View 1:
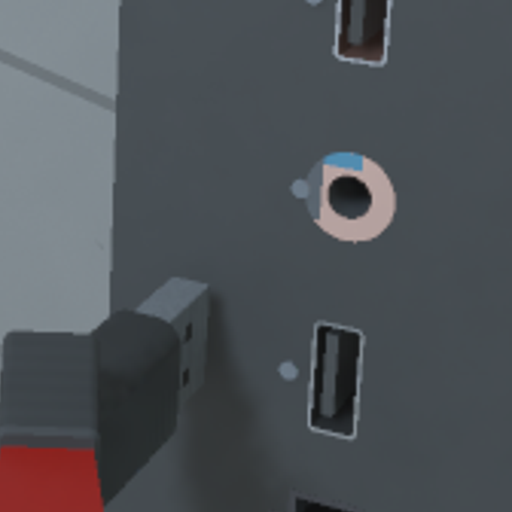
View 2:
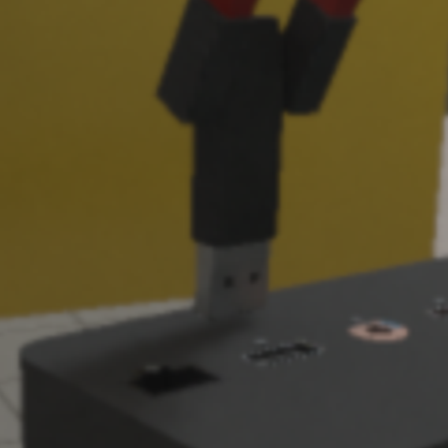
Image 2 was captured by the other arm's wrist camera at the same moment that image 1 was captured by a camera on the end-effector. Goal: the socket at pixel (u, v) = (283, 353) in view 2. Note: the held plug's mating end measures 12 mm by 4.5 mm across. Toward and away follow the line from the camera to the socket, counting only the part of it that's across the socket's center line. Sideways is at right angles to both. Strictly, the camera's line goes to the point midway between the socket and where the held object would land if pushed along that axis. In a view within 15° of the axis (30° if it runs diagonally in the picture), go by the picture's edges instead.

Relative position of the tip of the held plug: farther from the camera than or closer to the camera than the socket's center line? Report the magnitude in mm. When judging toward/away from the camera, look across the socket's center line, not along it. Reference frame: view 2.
farther, 14.1 mm

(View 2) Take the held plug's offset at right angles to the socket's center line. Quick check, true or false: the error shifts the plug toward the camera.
False

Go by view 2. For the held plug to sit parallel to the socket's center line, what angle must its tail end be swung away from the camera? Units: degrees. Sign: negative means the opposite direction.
0
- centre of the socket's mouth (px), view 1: (335, 380)
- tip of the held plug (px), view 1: (188, 330)
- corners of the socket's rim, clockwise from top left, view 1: (317, 323), (361, 333), (352, 437), (310, 426)
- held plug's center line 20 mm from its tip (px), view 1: (110, 405)
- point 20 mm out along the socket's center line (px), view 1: (269, 463)
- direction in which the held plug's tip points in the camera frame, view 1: [0.46, -0.26, 0.85]
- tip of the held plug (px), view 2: (231, 310)
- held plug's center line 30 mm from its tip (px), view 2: (238, 128)
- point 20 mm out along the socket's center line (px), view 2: (290, 226)
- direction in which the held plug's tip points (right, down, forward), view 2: [-0.03, 0.93, 0.37]
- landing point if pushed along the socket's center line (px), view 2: (230, 323)
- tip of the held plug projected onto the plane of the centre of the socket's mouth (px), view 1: (196, 322)
